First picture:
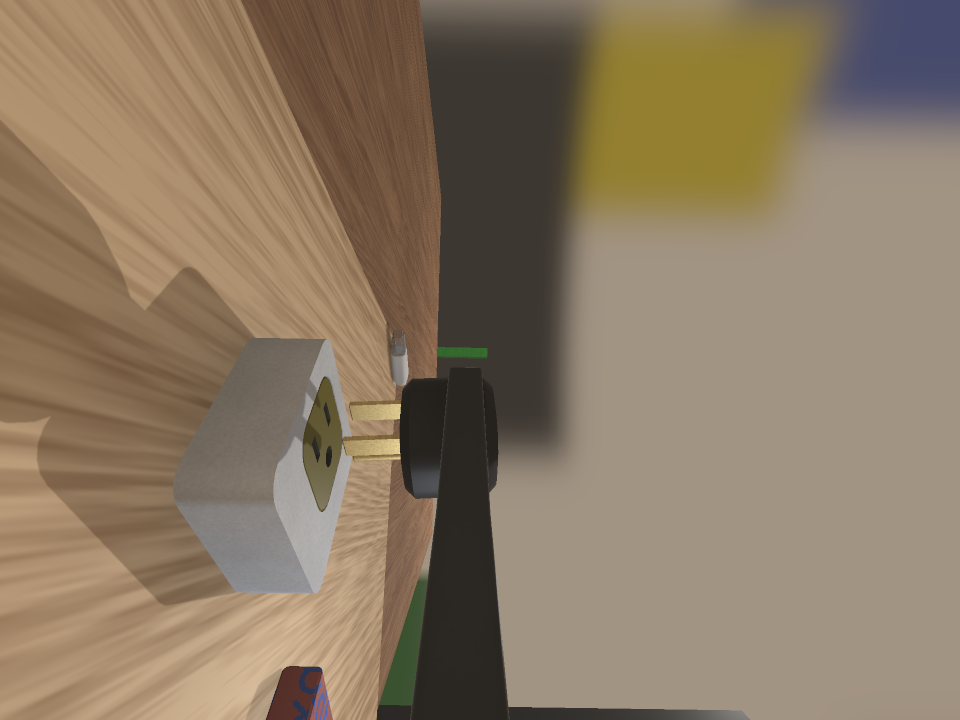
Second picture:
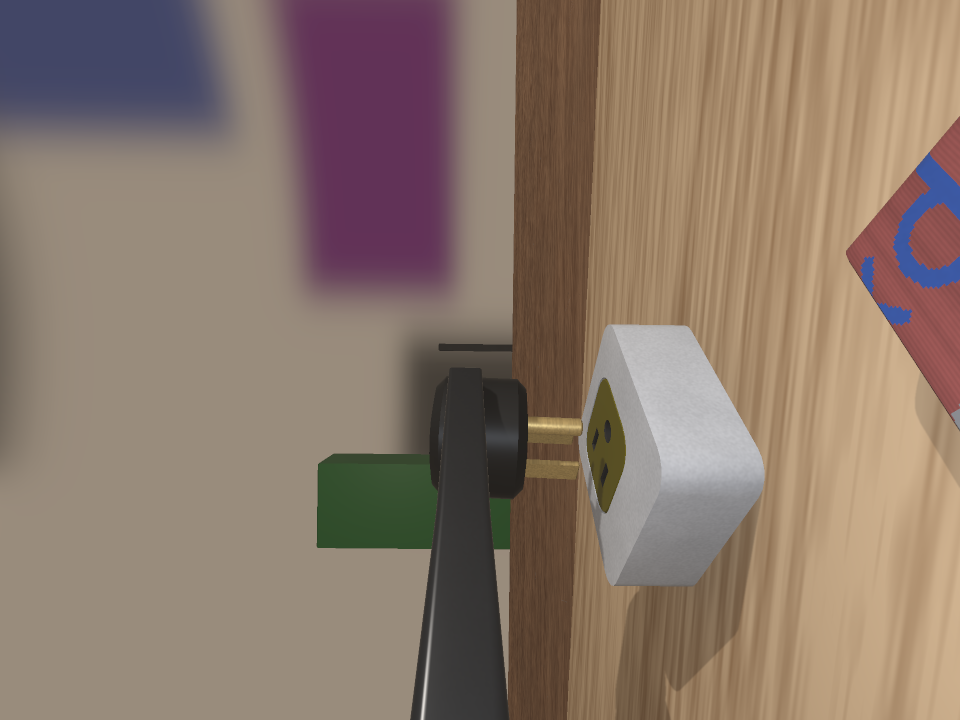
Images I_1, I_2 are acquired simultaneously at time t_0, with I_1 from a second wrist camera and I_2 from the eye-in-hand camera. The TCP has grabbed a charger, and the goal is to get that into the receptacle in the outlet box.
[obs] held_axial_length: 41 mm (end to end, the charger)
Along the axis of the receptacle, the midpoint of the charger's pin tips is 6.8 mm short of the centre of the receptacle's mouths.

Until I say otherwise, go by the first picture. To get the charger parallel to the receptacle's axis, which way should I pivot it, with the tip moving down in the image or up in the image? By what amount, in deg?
Up, 3 deg
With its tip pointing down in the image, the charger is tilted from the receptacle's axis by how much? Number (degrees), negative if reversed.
3
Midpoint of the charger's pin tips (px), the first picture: (350, 440)
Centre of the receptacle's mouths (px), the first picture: (325, 443)
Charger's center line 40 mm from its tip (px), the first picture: (491, 434)
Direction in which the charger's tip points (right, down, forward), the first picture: [-1.00, 0.03, -0.04]
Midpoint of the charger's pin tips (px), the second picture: (578, 441)
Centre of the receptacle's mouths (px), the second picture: (603, 445)
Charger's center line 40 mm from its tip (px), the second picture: (437, 434)
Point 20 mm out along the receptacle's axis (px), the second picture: (532, 444)
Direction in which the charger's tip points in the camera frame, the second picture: [1.00, 0.04, -0.04]
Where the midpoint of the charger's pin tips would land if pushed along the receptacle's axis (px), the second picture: (602, 441)
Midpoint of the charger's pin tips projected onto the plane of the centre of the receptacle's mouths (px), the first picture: (326, 440)
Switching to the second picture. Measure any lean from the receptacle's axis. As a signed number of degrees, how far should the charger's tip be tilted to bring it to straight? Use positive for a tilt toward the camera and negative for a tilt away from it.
-3°
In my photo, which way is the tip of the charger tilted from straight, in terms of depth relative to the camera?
Toward the camera
